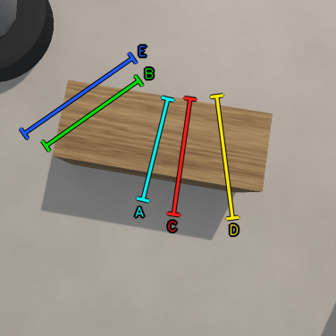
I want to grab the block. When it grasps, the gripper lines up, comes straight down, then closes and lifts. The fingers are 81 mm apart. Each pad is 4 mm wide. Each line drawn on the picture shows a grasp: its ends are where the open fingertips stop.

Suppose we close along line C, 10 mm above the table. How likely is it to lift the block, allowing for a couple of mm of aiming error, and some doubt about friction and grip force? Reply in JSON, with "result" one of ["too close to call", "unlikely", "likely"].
{"result": "likely"}
